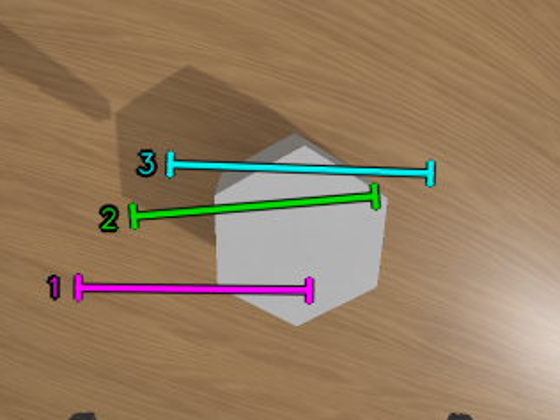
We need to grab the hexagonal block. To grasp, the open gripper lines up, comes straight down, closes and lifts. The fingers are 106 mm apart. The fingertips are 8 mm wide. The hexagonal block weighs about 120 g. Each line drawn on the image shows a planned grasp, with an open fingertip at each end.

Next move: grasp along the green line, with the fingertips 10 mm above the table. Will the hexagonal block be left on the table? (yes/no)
no
